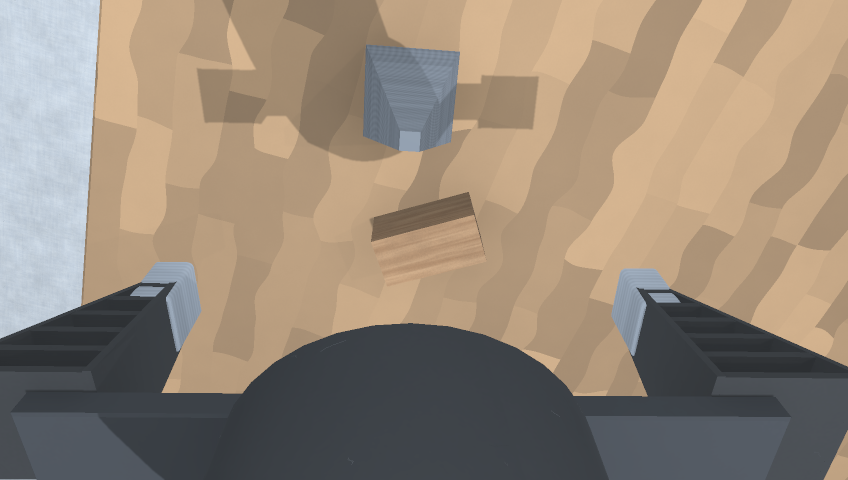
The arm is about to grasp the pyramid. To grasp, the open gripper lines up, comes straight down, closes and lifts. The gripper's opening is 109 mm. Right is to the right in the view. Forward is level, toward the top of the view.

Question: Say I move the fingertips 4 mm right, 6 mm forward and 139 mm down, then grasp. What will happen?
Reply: It's held firmly, and lifts cleanly.

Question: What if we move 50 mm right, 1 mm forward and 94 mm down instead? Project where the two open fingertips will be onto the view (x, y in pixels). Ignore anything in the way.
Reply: (398, 160) and (666, 166)

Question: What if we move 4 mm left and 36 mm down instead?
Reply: (222, 227) and (567, 232)

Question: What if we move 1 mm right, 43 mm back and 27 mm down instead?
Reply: (249, 354) and (574, 357)

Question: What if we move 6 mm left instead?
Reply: (174, 288) and (591, 293)

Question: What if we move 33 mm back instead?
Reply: (218, 386) and (598, 389)

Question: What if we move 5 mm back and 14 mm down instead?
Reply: (217, 275) and (597, 280)

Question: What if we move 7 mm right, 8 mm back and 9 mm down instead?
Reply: (240, 293) and (627, 298)
